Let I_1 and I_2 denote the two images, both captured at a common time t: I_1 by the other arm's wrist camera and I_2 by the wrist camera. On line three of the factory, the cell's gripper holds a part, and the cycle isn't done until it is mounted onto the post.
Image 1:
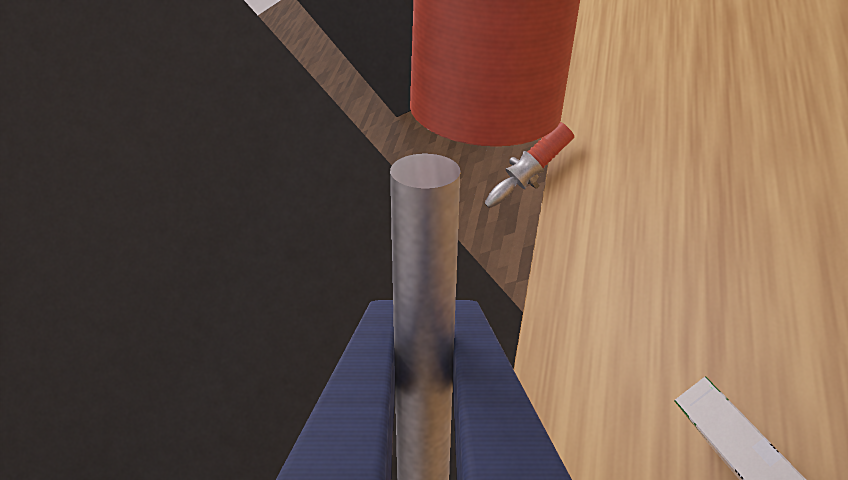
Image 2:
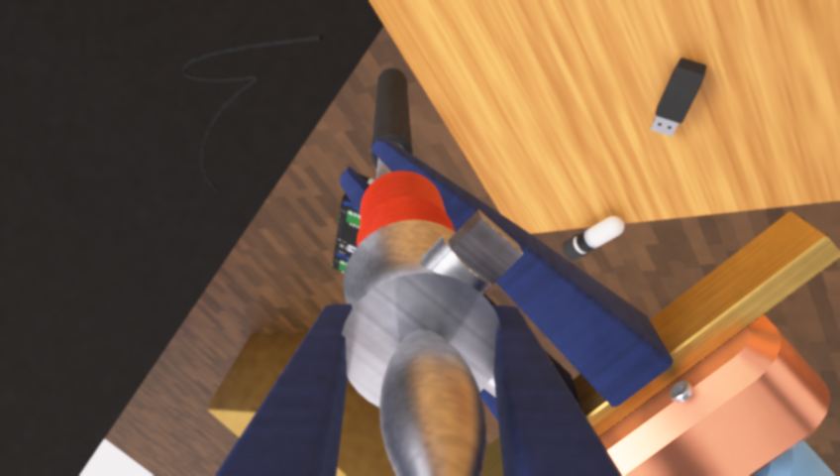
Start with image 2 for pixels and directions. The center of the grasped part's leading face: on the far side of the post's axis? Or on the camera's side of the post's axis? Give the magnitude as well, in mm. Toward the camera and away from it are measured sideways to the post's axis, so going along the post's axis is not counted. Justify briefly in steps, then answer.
Image 2: leading end at (401, 210), post at (391, 233)
Image 1: leading end at (485, 111), post at (425, 170)
Let g be the gap along the axis, d the offset away from image 2's camera, and s the offset to the right in image 2
s ≈ 1.9 mm
In image 2 it looks -4.0 mm out along the axis: 0.38 g + 0.93 d - 0.02 s = -4.0
In image 1 it looks 5.6 mm out along the axis: 0.87 g - 0.36 d - 0.34 s = 5.6
Solving: g = 4.6 mm, d = -6.2 mm
Answer: camera's side, 6.2 mm
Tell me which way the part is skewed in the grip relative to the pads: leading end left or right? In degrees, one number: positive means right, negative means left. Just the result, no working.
-5
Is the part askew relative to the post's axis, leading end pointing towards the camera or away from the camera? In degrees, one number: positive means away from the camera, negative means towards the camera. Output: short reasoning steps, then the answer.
If it were straight, the part would be seen about 20° from end-on
It's seen about 20° from end-on
Its back end leans 20 - 20 = 0°
Answer: 0
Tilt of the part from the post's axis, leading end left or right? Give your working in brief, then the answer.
Leading end at (401, 210)
50 mm back along its center line: (424, 360)
If it were straight, that would be at (406, 365)
The difference has a component of 18.0 px right
At about 8.92 px/mm, that's 18.0 / 8.92 = 2.0 mm
Its back end leans asin(2.0 / 50) = 2° that way, so its leading end points left
Answer: left
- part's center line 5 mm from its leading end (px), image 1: (490, 61)
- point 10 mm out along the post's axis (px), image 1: (425, 70)
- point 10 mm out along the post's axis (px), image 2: (391, 255)
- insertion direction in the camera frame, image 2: [-0.03, -0.38, 0.92]
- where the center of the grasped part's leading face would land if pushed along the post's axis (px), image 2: (401, 201)
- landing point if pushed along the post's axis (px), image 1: (482, 154)
